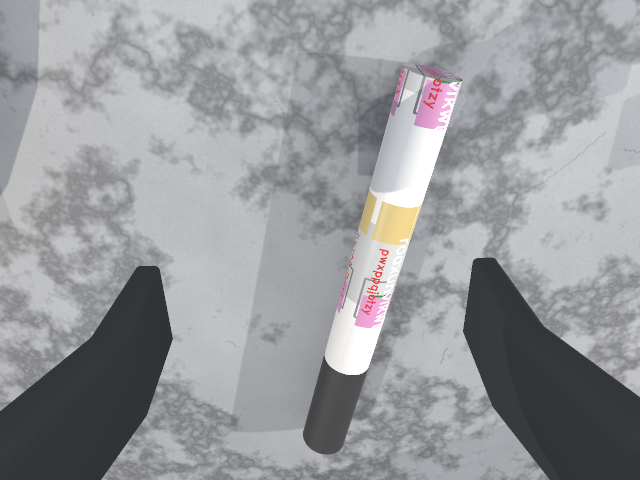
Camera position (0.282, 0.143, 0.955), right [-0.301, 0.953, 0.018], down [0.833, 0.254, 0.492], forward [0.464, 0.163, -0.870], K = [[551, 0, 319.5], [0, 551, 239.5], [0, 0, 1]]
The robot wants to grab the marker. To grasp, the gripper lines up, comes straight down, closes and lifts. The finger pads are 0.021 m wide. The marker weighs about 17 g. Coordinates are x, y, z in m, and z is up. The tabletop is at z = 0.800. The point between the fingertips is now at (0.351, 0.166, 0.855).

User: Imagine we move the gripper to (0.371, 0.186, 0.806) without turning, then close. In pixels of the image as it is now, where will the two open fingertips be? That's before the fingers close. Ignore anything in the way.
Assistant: (251, 279) and (458, 274)

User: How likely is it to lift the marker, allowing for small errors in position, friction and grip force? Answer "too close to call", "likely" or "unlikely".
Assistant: likely
